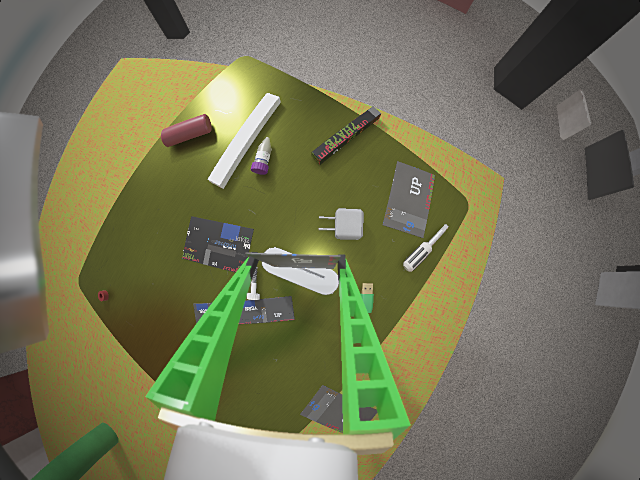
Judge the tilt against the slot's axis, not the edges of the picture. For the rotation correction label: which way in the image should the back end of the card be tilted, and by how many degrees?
Right, 2°
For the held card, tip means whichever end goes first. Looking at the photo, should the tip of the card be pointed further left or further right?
It should be pointed further left.
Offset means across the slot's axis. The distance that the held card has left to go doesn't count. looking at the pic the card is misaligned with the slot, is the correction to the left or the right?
to the left
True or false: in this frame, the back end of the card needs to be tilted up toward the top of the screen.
False
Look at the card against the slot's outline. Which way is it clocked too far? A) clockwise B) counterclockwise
B
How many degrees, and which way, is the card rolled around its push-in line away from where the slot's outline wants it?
20° counterclockwise.
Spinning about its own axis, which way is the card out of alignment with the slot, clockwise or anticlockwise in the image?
It's out anticlockwise.
